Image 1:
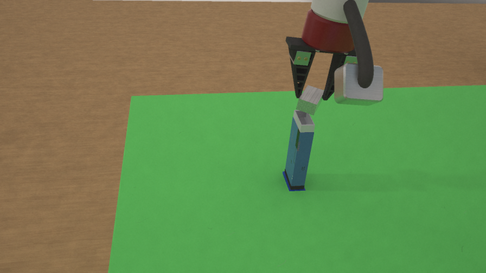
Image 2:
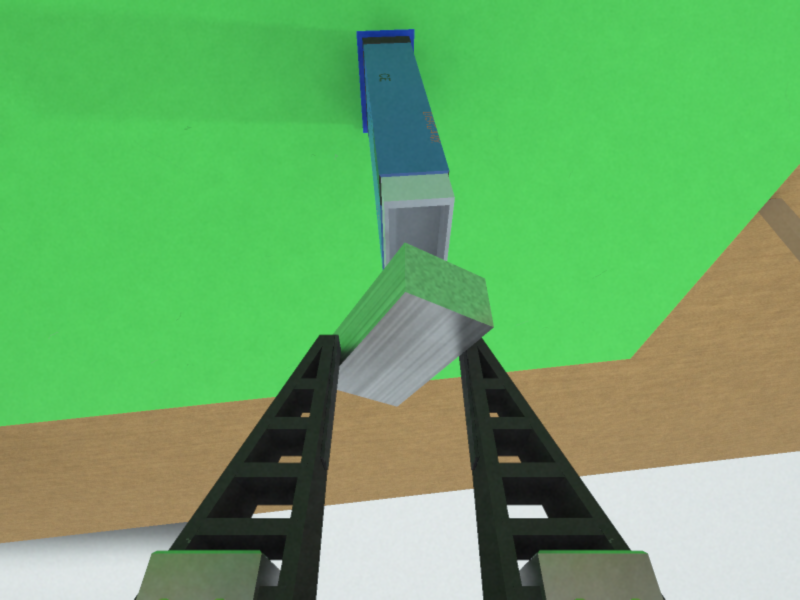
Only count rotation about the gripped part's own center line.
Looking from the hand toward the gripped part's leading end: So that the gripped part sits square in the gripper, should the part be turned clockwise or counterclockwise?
Counterclockwise
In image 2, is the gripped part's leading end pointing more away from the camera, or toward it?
Away
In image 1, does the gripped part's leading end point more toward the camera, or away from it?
Away
